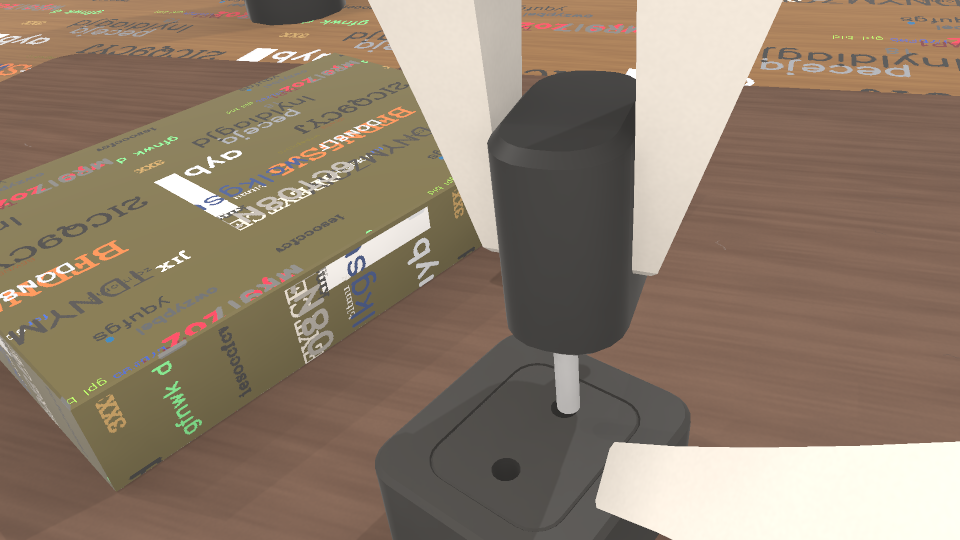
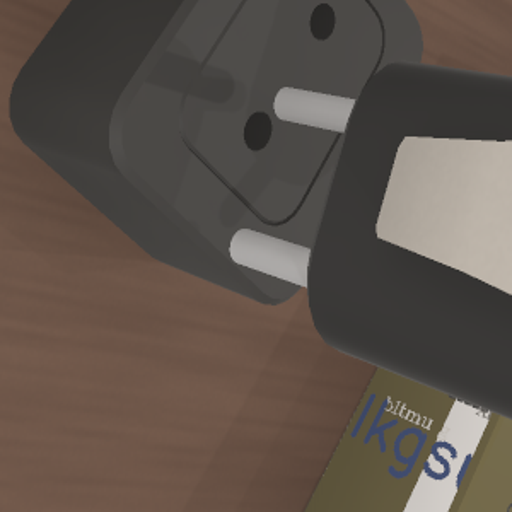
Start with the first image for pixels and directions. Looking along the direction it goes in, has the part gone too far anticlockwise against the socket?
Yes
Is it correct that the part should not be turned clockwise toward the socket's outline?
No
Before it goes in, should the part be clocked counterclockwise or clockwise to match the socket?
clockwise
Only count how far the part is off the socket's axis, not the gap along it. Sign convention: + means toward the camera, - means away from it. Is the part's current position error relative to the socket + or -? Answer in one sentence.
The error is -.
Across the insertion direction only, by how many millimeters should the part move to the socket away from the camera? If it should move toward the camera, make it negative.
-12.2 mm
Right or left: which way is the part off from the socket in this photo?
It's off to the right.
